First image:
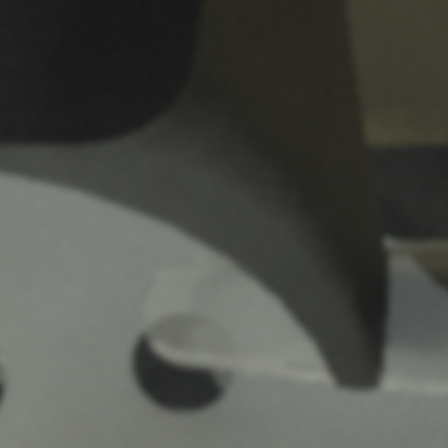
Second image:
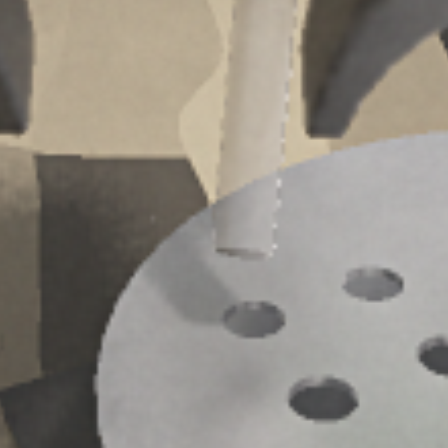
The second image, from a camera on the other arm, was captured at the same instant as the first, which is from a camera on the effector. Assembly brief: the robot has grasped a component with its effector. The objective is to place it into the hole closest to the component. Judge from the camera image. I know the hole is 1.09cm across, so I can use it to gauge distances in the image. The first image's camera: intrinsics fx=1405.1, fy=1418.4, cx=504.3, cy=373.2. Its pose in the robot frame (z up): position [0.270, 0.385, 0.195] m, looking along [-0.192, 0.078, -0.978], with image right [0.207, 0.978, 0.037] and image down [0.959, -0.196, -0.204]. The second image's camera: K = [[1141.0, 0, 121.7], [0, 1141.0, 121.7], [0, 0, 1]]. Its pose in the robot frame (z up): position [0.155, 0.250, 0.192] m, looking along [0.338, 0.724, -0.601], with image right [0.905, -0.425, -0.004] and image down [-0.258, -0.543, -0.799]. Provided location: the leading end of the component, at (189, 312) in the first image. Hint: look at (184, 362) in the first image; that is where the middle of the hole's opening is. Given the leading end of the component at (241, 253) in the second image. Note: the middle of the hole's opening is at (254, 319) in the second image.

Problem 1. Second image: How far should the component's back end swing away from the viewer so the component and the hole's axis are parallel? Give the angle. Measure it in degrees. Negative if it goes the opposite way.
-23

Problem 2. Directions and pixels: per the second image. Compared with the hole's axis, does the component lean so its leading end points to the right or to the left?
Left

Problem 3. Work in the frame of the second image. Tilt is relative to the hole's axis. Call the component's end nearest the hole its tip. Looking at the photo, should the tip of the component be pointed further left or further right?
It should be pointed further right.

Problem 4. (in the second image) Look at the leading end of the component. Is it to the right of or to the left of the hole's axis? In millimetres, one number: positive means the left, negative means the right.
1.6

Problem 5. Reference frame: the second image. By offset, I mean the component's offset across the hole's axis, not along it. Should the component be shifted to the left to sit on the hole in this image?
No
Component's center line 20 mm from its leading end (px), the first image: (273, 314)
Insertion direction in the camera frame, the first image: [-0.25, 0.23, 0.94]
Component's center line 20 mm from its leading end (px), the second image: (253, 133)
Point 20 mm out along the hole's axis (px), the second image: (250, 218)
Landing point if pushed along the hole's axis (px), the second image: (244, 321)
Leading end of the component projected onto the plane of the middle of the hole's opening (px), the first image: (184, 347)

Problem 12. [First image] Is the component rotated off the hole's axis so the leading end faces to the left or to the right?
Left

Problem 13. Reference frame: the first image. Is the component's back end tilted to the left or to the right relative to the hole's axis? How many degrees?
19° right
